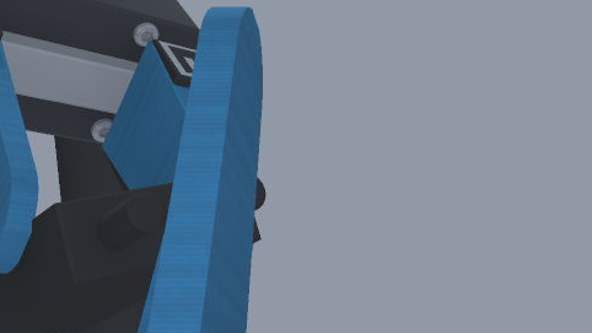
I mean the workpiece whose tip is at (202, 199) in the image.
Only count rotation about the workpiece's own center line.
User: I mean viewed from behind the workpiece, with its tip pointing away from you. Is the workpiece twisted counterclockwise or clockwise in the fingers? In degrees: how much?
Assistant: 17.9° clockwise
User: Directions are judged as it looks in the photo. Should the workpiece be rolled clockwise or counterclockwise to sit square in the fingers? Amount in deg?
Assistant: 17.9° clockwise
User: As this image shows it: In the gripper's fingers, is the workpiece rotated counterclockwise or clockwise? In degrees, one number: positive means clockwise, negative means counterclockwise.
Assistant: -17.9
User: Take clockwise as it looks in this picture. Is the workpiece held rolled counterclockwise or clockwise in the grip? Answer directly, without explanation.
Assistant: Counterclockwise
